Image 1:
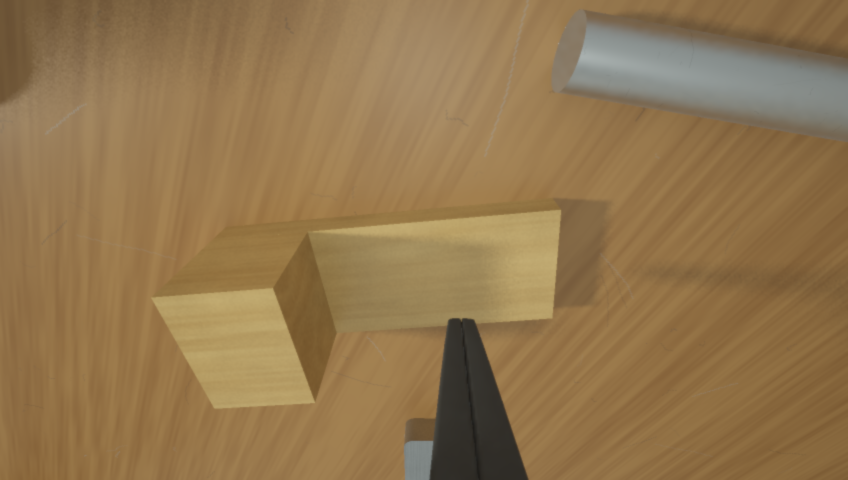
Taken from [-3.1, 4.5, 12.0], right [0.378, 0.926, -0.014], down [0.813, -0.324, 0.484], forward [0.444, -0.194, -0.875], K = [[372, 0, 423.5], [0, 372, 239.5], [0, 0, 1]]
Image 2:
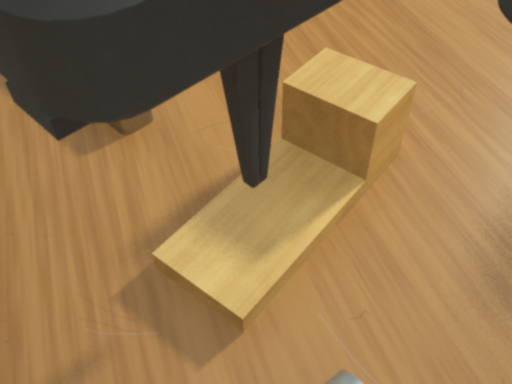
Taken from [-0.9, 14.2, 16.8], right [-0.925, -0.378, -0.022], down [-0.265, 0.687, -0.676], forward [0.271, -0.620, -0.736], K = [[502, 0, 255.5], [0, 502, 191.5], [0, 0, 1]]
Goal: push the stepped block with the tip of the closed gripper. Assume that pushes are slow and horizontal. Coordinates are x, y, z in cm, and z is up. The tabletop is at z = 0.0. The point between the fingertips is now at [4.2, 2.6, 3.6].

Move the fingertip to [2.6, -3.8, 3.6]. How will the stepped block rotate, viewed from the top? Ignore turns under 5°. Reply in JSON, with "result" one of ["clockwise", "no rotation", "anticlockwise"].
{"result": "no rotation"}

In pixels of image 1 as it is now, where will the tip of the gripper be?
[247, 344]

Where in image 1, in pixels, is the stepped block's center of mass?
[334, 293]

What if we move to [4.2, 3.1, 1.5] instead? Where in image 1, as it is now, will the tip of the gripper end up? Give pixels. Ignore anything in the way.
[469, 277]
